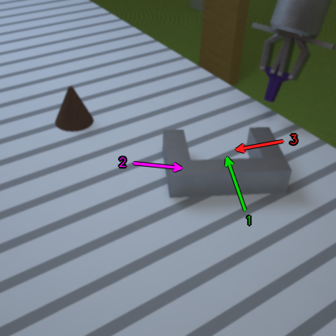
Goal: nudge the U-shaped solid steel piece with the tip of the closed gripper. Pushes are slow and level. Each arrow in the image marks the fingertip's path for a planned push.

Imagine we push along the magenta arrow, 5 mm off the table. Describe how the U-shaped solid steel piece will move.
It slides along with almost no turn.
